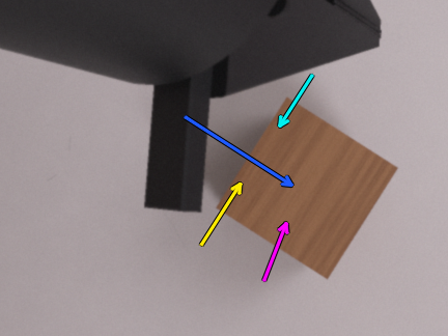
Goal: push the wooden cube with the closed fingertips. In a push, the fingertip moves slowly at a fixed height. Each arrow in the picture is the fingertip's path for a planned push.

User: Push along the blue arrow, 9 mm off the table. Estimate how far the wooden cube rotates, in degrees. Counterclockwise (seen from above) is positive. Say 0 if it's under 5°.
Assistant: 0
